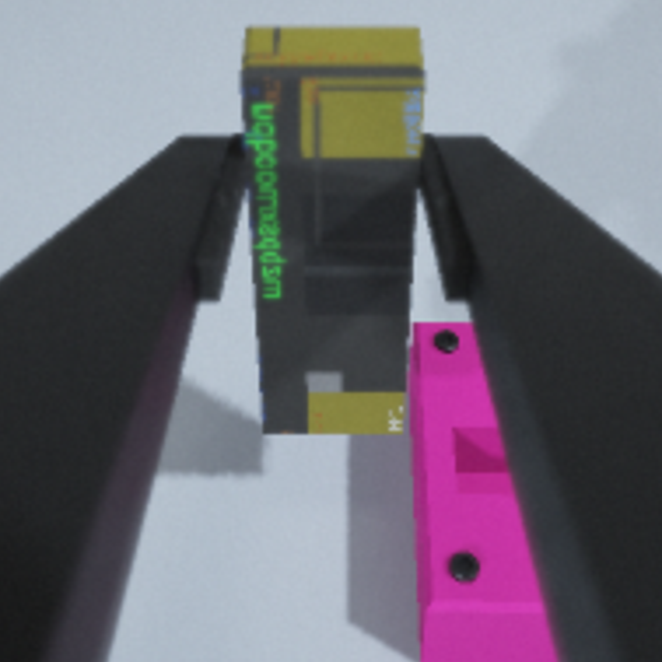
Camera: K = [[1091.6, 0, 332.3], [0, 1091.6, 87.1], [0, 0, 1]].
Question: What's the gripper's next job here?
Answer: Shift the held part 29 mm to the right and 5 mm away from the viewer. Then push it straight in.

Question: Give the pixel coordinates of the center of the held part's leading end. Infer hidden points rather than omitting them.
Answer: (332, 408)

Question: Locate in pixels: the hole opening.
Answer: (526, 460)

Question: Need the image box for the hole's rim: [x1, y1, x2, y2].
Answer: [452, 426, 605, 496]

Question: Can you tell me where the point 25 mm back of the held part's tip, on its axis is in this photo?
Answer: (332, 290)

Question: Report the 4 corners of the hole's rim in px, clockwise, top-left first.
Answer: (452, 426), (591, 429), (605, 496), (457, 493)

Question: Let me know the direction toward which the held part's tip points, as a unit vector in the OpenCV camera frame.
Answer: [0.00, 0.79, 0.61]

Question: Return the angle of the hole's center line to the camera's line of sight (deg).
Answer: 35

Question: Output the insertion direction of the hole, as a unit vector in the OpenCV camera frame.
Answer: [0.00, 0.79, 0.61]

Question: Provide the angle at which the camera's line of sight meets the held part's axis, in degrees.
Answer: 36

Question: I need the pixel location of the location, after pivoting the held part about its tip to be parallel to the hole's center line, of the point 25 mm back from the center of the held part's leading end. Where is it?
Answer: (332, 290)

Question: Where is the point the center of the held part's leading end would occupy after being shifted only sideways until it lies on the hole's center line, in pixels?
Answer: (536, 405)

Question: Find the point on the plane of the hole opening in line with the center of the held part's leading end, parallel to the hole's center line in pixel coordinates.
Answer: (332, 463)

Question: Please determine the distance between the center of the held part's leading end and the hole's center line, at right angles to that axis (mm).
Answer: 29
